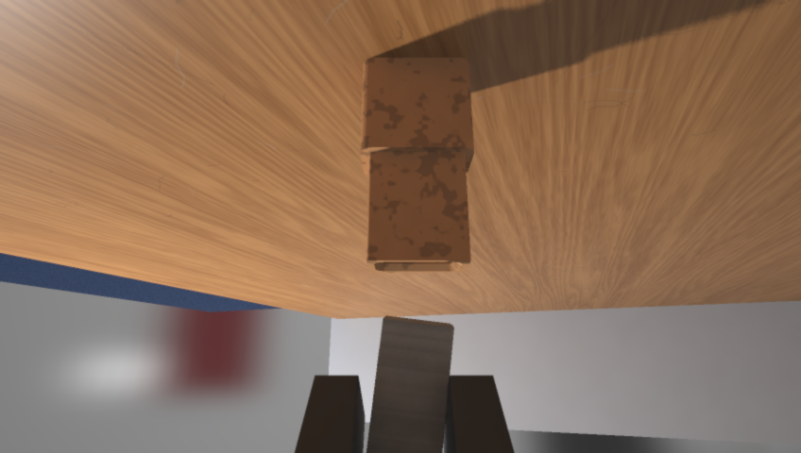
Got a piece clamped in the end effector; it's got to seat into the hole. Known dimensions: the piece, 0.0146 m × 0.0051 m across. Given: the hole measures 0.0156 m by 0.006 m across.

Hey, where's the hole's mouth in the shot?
[417, 266]
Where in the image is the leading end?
[418, 320]
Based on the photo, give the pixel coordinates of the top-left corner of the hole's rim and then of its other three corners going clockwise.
[380, 263], [455, 263], [452, 269], [382, 269]
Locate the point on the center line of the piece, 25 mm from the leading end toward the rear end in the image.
[404, 447]
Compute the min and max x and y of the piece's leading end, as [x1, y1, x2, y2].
[384, 315, 452, 324]
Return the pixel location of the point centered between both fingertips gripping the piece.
[403, 398]
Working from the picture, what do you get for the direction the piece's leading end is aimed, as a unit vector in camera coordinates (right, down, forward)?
[0.12, -0.98, 0.16]
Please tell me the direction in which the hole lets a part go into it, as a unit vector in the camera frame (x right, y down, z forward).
[0.00, -0.95, 0.31]
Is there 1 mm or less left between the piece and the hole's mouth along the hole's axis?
no
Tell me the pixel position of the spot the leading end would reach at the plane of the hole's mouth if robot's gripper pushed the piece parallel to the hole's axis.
[417, 267]
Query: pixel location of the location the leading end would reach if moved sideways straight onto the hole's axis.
[418, 319]
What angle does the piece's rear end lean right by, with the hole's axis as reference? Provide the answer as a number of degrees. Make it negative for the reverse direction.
-7
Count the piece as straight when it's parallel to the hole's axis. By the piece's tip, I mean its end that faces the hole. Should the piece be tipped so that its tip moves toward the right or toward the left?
Its tip should move toward the left.
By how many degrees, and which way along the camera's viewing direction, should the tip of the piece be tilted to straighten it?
9° away from the camera
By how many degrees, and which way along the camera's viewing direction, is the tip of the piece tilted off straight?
9° toward the camera
